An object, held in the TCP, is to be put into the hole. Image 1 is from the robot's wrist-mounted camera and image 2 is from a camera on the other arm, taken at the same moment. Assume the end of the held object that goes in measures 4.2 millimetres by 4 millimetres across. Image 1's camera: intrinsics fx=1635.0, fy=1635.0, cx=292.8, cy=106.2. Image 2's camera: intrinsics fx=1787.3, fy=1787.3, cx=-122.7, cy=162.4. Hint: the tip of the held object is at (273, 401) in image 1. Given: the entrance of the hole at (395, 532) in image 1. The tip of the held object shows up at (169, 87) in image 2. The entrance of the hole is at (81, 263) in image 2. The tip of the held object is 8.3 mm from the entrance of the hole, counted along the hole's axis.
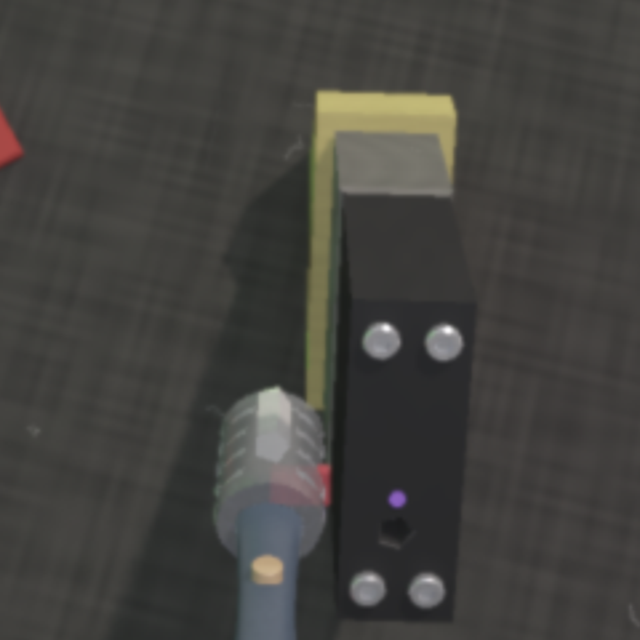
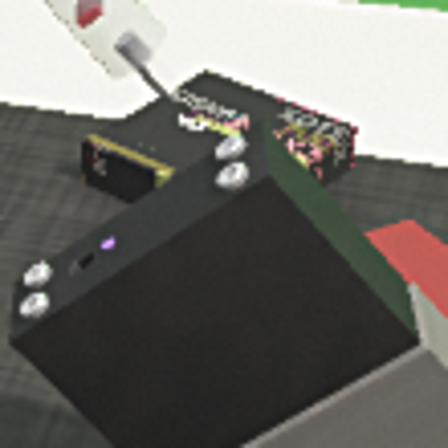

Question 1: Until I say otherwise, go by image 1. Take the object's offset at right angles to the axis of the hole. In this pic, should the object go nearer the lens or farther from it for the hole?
Farther
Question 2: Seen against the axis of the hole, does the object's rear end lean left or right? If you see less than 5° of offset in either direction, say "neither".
neither
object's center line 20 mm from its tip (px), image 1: (270, 487)
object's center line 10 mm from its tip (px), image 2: (128, 42)
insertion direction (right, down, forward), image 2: [0.67, 0.67, 0.31]
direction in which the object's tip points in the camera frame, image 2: [0.67, 0.68, 0.30]
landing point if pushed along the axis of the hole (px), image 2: (203, 124)
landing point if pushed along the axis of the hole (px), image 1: (273, 370)
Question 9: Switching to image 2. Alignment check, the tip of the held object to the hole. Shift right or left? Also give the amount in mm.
left, 28.2 mm
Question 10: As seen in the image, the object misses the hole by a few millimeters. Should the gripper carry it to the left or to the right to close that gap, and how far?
To the left, 28.2 mm
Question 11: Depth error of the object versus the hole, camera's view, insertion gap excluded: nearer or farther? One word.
farther
